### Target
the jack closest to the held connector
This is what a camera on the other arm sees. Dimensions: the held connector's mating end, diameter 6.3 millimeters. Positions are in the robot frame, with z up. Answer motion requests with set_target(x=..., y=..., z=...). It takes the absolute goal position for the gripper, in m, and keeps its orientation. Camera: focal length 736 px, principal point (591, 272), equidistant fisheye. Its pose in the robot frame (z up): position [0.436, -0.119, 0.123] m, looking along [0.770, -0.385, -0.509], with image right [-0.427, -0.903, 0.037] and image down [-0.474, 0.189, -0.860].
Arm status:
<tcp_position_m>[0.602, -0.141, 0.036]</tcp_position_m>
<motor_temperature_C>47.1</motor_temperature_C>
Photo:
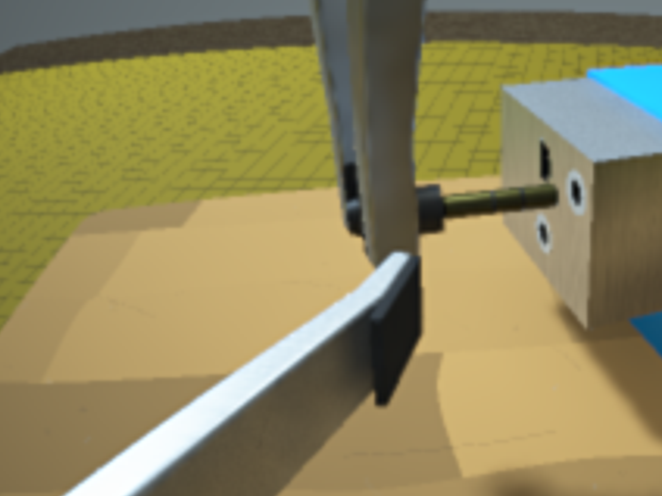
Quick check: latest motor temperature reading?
47.1 C
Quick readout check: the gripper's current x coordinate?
0.602 m
